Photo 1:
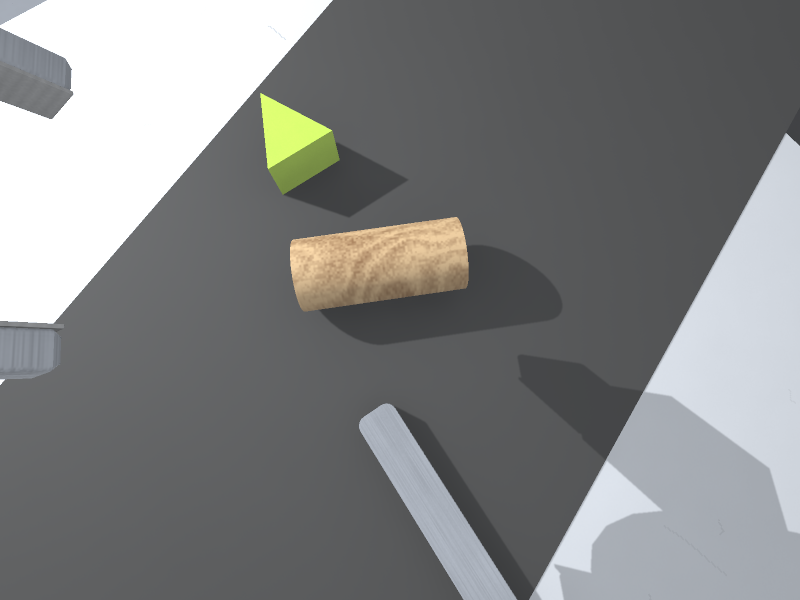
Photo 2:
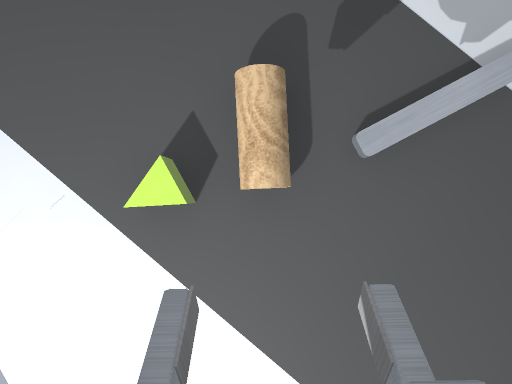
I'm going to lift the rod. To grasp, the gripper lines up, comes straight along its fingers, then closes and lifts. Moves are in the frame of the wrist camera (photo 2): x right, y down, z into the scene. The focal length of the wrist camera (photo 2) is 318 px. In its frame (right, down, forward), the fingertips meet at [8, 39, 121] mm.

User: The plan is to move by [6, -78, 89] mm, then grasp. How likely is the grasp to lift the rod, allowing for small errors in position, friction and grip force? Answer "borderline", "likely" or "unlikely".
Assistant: likely

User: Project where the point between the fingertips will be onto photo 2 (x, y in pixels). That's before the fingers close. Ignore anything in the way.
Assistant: [278, 132]

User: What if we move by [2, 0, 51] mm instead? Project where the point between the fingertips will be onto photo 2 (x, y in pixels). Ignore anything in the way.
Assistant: [274, 265]

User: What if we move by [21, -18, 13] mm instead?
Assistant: [324, 242]

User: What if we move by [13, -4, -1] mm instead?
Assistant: [312, 285]

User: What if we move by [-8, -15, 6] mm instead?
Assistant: [256, 252]

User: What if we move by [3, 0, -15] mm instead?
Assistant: [290, 310]

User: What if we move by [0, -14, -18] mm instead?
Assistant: [281, 270]

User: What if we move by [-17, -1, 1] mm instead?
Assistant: [233, 291]
